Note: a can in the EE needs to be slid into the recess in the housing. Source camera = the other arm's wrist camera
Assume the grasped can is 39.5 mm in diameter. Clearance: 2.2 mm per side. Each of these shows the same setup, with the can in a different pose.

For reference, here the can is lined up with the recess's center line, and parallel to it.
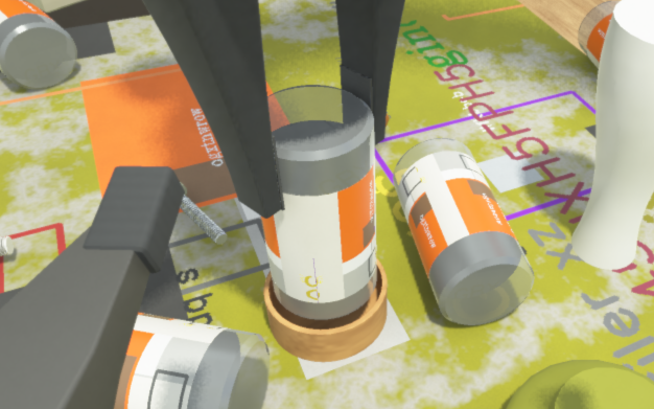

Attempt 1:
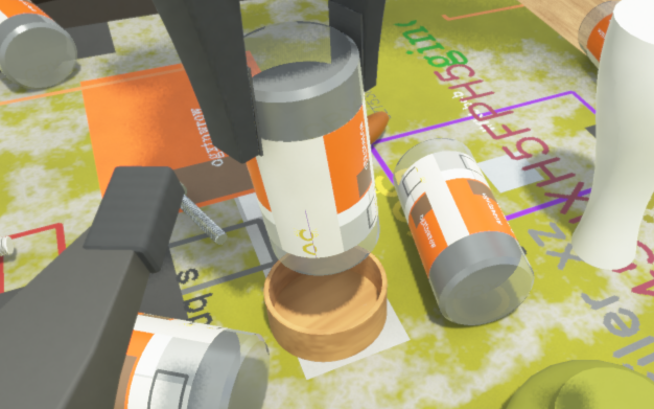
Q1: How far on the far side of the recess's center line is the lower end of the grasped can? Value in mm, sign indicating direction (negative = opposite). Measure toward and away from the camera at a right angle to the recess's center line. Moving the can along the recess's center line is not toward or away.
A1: +2
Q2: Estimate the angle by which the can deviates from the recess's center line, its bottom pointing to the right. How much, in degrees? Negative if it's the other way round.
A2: +4
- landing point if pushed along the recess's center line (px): (330, 279)
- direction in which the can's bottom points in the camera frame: [0.01, 0.70, 0.71]
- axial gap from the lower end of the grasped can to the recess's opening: 24 mm

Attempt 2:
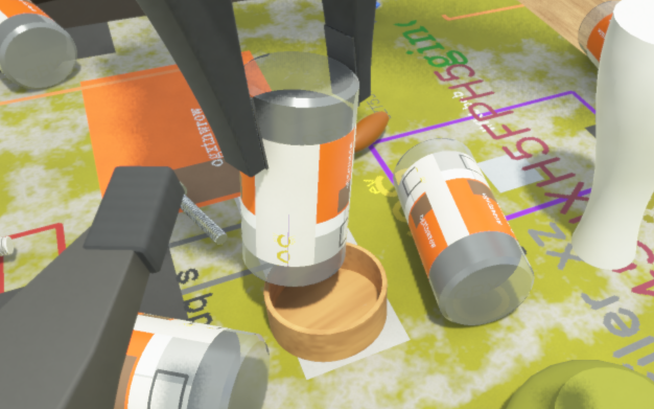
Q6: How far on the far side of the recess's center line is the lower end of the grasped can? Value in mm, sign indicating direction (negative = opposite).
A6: +12
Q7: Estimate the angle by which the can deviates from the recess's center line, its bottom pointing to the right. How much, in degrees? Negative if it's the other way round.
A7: -7
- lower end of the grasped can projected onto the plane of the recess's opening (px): (295, 263)
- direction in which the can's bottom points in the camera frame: [-0.15, 0.82, 0.56]
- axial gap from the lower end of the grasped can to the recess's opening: 5 mm

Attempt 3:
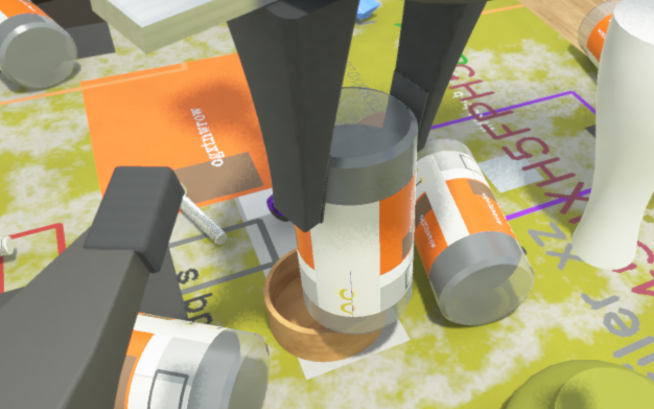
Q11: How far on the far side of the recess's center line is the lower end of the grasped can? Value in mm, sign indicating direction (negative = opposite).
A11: -13
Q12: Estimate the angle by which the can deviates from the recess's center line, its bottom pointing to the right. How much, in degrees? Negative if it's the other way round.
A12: 0
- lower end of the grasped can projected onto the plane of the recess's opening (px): (358, 307)
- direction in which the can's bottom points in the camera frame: [-0.06, 0.74, 0.66]
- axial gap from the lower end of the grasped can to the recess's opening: 8 mm

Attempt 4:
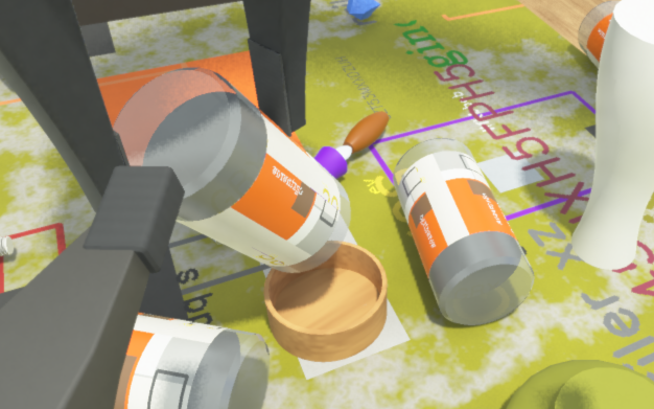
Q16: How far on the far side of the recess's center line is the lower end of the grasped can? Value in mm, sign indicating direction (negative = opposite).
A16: +7
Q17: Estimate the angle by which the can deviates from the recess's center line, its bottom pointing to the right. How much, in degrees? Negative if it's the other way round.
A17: +23
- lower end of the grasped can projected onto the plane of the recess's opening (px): (308, 271)
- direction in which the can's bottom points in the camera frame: [0.25, 0.34, 0.91]
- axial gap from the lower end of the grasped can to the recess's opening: 28 mm

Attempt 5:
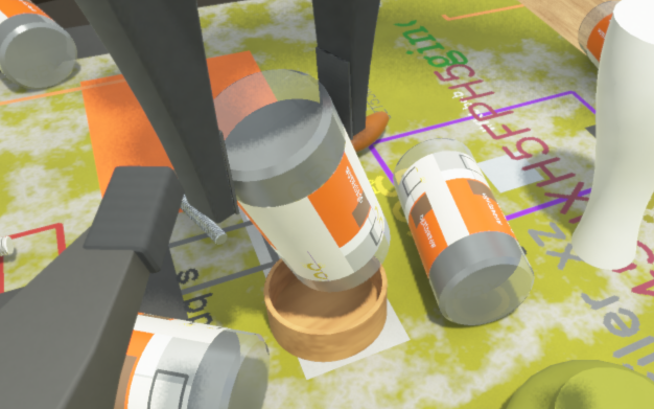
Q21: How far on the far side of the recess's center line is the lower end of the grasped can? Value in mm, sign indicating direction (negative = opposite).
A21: +4
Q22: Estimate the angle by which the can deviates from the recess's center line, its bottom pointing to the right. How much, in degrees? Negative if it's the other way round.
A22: +14
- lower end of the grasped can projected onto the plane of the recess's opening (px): (342, 274)
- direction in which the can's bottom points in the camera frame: [0.15, 0.52, 0.84]
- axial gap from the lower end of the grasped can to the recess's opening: 17 mm

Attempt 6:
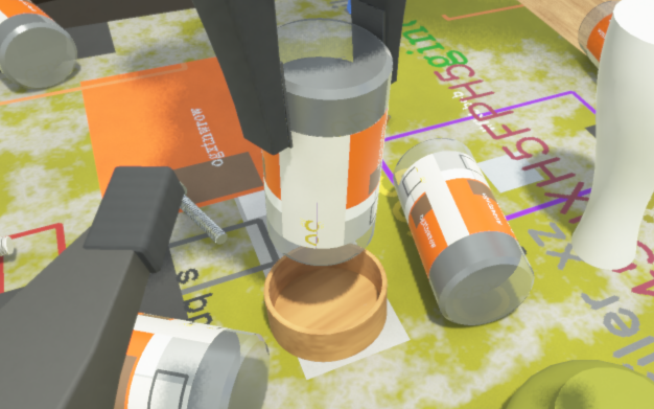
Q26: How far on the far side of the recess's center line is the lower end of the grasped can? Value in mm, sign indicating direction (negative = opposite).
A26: +8
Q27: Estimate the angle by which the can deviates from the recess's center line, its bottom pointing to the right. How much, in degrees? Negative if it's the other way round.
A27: -4
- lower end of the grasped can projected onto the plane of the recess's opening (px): (325, 267)
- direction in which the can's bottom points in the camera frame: [-0.15, 0.69, 0.71]
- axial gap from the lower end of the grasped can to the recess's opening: 23 mm

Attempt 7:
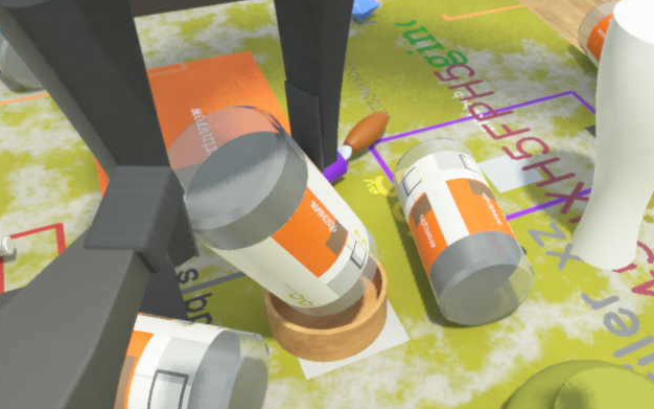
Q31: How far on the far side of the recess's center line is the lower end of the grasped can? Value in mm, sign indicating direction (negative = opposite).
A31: -3
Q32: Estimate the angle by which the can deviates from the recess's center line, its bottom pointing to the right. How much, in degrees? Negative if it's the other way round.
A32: +21
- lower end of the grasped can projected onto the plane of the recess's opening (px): (331, 288)
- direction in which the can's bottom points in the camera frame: [0.24, 0.46, 0.85]
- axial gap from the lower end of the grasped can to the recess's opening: 12 mm
